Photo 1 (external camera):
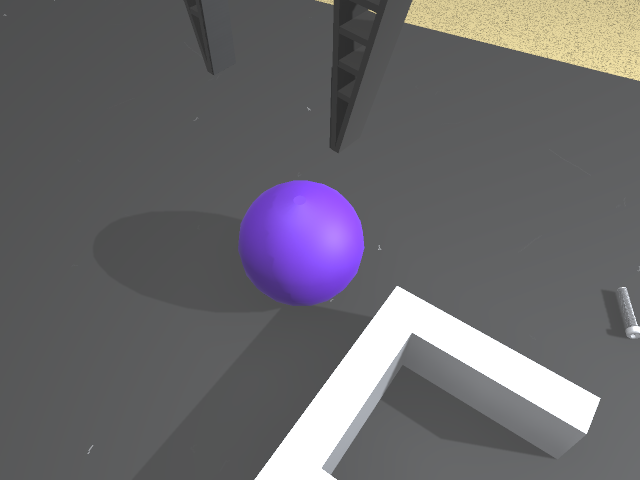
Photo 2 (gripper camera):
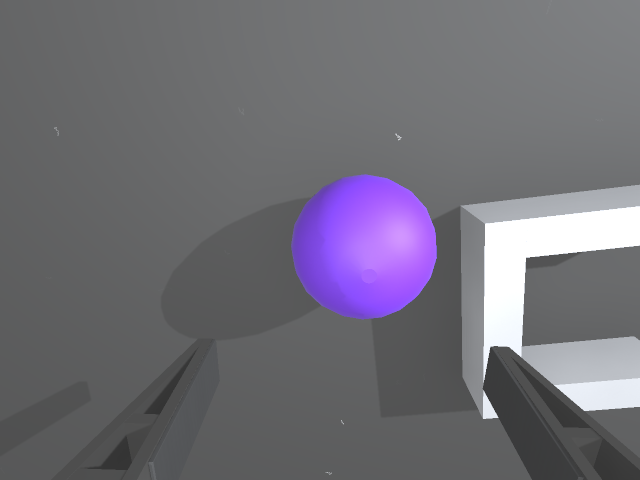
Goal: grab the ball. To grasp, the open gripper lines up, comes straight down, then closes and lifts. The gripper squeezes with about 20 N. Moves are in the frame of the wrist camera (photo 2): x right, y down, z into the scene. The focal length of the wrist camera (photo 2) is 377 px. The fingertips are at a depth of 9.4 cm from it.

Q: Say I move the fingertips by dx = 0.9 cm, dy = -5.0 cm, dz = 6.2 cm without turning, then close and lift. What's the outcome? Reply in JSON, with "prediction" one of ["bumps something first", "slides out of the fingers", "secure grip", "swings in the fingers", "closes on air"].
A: {"prediction": "slides out of the fingers"}
